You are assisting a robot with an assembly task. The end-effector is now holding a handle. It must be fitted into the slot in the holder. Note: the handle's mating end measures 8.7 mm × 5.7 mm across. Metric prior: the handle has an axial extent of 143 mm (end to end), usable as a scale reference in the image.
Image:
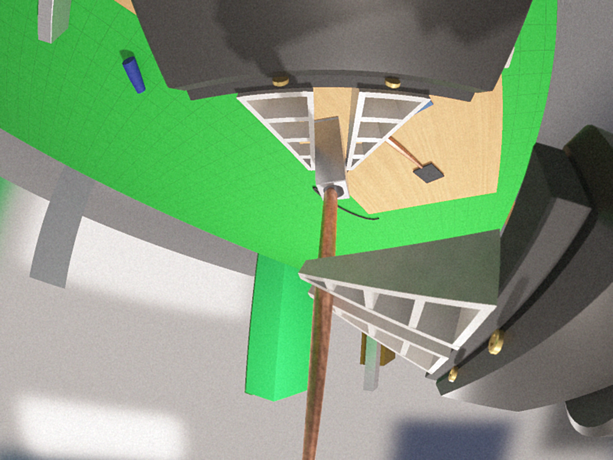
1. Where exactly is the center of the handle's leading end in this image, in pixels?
(331, 192)
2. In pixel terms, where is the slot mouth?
(333, 191)
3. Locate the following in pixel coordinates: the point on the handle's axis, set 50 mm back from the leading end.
(323, 300)
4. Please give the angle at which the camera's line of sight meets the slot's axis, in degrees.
60°
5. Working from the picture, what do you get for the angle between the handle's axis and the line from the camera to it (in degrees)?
39°
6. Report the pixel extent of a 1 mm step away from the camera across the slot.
1.1
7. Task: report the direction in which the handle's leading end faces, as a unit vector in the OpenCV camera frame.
[0.09, -0.74, 0.66]
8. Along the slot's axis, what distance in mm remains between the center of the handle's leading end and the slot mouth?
1 mm
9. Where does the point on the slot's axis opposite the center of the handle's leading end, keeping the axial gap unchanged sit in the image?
(333, 194)
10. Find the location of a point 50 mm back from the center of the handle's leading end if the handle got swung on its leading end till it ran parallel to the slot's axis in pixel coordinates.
(337, 314)
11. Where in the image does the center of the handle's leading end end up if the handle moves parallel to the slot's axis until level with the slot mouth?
(330, 189)
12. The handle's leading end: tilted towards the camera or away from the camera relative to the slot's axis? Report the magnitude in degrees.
Away, 22°
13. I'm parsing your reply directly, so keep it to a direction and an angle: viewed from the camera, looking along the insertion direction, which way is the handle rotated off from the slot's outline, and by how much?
clockwise 9°
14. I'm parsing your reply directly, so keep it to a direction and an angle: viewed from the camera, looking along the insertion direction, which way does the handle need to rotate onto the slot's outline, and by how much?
counterclockwise 9°
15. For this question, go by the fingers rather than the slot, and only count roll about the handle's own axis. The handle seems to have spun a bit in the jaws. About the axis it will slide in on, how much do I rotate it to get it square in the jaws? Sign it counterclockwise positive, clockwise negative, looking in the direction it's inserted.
10°
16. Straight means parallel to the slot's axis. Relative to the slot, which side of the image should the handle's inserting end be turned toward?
Left
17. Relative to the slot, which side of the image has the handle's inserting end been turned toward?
Right
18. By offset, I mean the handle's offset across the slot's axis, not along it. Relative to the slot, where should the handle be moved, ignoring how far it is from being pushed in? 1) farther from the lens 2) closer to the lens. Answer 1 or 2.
1
